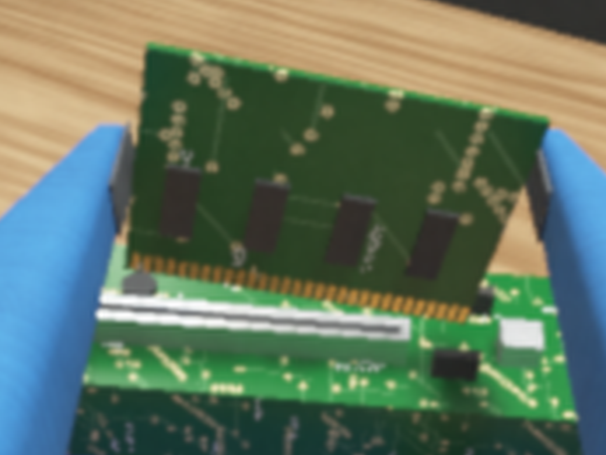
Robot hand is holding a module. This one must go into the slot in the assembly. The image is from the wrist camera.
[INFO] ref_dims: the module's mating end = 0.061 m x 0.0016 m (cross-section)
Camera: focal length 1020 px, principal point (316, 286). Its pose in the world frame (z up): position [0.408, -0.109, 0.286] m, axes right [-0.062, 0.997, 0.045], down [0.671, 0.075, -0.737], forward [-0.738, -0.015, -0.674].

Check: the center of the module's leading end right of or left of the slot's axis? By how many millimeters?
11.0 mm right

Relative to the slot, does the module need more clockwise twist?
Yes.

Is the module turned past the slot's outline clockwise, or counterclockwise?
counterclockwise

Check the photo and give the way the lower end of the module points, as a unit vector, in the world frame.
[0.00, -0.15, -0.99]

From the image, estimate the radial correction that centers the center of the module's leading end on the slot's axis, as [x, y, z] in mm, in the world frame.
[-5.6, -11.5, 0.0]

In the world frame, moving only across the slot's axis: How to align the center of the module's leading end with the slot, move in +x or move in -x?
-x

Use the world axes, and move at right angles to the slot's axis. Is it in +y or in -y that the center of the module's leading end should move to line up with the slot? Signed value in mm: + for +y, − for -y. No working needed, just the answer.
-11.5

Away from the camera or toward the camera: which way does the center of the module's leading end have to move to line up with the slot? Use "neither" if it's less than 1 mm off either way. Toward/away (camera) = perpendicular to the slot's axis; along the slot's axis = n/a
Away

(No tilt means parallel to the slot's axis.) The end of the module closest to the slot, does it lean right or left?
It leans left.

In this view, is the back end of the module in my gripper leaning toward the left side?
No

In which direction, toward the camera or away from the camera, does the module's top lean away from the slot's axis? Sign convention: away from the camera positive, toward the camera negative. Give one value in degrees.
-1

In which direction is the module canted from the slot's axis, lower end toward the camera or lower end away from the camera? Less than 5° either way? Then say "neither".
neither
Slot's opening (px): (236, 316)
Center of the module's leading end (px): (297, 294)
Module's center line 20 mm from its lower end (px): (320, 207)
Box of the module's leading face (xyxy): [129, 264, 459, 323]
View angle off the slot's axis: 46°
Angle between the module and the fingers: 89°
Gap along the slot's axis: 12.0 mm
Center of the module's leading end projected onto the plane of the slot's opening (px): (295, 342)
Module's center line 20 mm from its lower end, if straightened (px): (301, 204)
